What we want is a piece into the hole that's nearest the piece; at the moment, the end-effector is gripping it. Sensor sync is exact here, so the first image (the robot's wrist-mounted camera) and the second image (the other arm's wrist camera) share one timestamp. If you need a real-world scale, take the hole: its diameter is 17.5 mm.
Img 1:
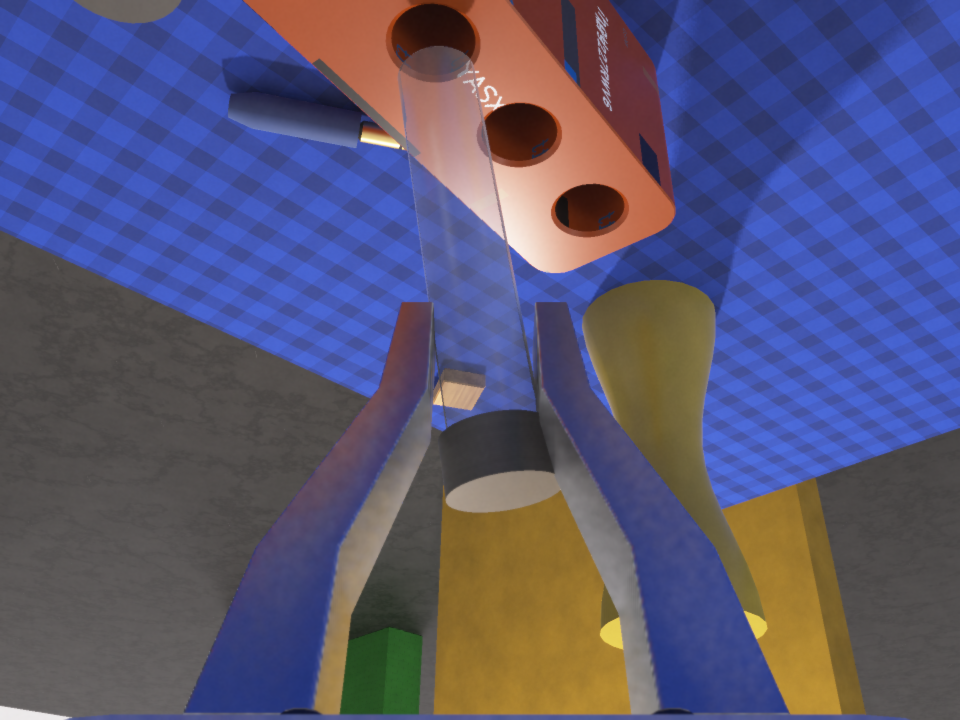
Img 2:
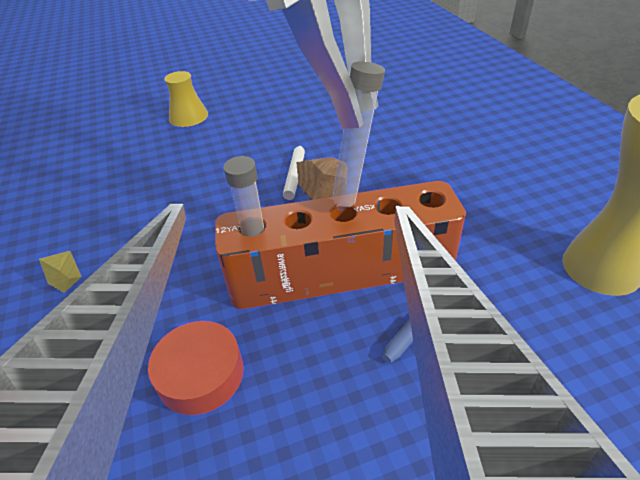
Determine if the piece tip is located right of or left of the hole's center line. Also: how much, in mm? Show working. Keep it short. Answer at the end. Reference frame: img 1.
Leading end at (435, 72), hole at (433, 44)
Gap along the axis ≈ 9.1 mm
Pushed straight in, it lands at (437, 44)
Its miss has a component of 4.3 px right
Scale that way ≈ 4.86 px/mm
Offset = 4.3 / 4.86 = 0.9 mm
Final answer: 0.9 mm right

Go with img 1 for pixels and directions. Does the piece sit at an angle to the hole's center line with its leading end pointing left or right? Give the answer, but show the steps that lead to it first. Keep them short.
Leading end at (435, 72)
50 mm back along its center line: (470, 282)
If it were straight, that would be at (423, 265)
The difference has a component of 49.2 px right
At about 5.79 px/mm, that's 49.2 / 5.79 = 8.5 mm
Its tail end leans asin(8.5 / 50) = 10° that way, so its leading end points left
Final answer: Left

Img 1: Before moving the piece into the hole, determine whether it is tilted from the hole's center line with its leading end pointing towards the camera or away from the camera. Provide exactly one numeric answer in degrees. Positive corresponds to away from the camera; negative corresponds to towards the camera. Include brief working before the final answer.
If it were straight, the piece would be seen about 39° from end-on
It's seen about 45° from end-on
Its tail end leans 45 - 39 = 6° away from the camera, so its leading end points towards the camera
Final answer: -6
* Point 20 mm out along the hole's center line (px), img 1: (428, 109)
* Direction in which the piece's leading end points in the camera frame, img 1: [-0.14, -0.88, 0.45]
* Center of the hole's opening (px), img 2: (343, 212)
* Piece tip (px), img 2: (343, 201)
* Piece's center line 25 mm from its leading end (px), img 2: (349, 168)
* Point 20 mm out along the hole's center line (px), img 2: (342, 188)
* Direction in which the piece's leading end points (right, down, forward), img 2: [-0.12, 0.77, 0.62]
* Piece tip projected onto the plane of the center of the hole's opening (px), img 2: (343, 211)

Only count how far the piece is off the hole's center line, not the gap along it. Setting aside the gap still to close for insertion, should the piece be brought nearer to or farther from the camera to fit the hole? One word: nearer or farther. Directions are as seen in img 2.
nearer
